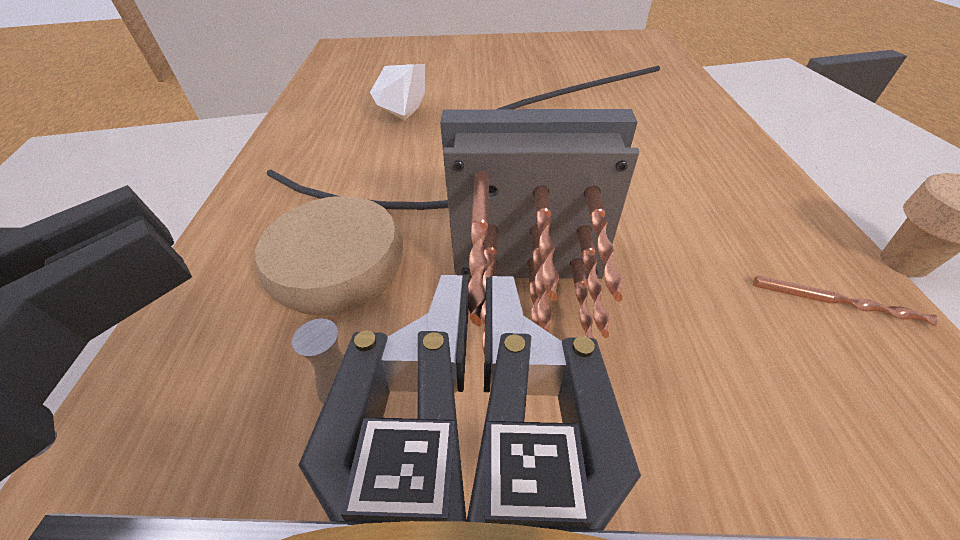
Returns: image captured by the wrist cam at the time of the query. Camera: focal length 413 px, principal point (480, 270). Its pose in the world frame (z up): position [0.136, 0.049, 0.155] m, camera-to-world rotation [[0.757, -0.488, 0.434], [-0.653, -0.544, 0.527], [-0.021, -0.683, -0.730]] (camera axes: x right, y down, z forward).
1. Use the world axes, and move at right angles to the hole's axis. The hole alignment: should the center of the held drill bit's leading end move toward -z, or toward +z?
-z
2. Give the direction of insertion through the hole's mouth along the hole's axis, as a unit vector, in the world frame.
[0.68, 0.73, 0.00]
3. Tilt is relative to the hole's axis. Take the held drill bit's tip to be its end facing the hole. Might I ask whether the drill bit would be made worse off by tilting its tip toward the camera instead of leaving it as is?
No
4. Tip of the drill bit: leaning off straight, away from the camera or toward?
Away
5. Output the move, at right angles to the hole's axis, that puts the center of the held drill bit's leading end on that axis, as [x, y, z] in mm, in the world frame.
[2.4, -2.2, -8.8]
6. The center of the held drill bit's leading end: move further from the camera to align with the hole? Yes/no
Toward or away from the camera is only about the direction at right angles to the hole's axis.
yes
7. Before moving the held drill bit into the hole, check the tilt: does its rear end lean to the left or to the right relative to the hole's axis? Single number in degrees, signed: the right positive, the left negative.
0
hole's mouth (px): (490, 192)
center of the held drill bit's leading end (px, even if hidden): (481, 176)
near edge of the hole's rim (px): (490, 186)
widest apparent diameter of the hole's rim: 14 px
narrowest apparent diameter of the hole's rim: 12 px
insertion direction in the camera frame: [0.03, -0.73, 0.68]
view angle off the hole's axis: 36°
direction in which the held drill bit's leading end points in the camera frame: [0.03, -0.69, 0.73]
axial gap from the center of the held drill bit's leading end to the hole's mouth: 1.8 mm
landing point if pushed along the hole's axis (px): (482, 173)
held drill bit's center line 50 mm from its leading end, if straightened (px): (476, 271)
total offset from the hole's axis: 9.4 mm
